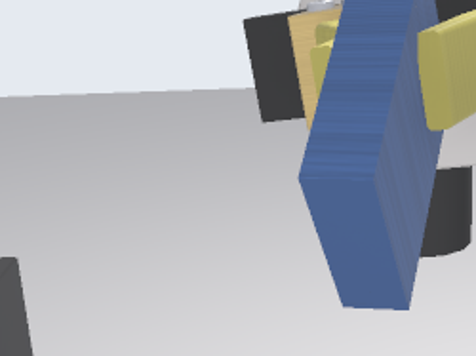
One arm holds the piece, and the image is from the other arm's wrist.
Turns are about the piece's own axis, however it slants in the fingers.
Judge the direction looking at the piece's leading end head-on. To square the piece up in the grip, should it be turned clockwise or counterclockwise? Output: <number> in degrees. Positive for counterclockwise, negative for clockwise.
10
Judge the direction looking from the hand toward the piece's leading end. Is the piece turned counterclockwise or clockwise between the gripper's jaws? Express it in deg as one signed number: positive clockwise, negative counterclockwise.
-10
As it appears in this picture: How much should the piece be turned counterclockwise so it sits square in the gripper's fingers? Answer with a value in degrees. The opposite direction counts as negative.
10
